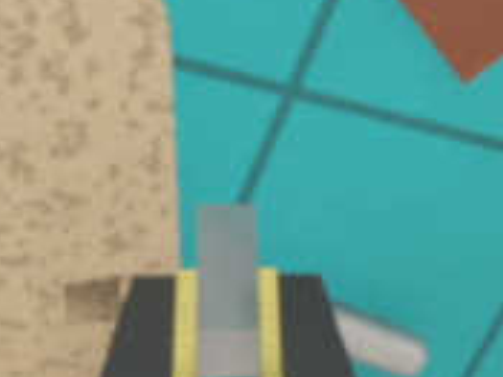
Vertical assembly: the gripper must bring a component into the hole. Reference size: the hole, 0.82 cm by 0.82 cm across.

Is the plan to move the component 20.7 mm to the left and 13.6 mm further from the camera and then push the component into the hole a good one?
No. Swing the component's rear end 11 deg to the right, pivoting on its tip. Then make that move, and slide it straight in.

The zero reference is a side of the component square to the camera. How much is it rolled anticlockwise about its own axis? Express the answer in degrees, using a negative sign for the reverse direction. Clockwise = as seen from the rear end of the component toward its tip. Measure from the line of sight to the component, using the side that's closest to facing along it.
0
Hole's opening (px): (93, 301)
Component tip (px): (226, 227)
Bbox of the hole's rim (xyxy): [62, 275, 122, 326]
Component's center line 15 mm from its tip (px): (227, 296)
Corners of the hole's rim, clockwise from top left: (62, 282), (119, 275), (122, 319), (67, 326)
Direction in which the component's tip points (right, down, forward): [-0.04, -0.63, 0.78]
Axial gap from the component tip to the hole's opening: 9.0 mm
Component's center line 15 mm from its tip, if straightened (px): (248, 293)
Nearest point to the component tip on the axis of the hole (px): (100, 340)
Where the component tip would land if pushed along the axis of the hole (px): (214, 191)
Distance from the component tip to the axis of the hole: 24.8 mm
